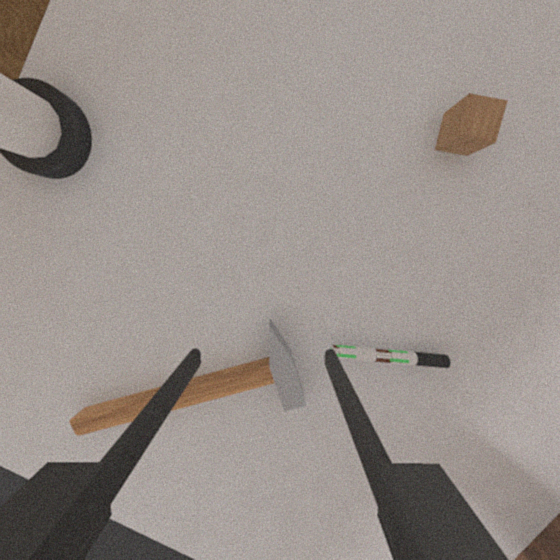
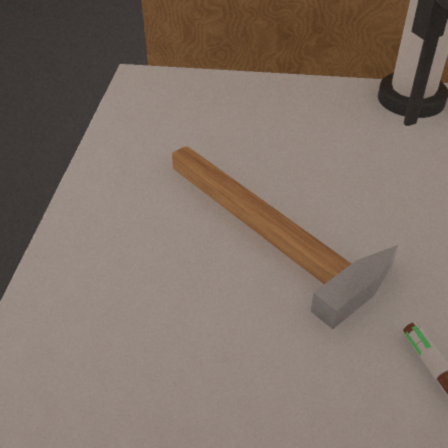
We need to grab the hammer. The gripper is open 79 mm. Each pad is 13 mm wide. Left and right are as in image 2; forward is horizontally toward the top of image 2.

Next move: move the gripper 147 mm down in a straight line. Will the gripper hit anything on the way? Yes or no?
Yes
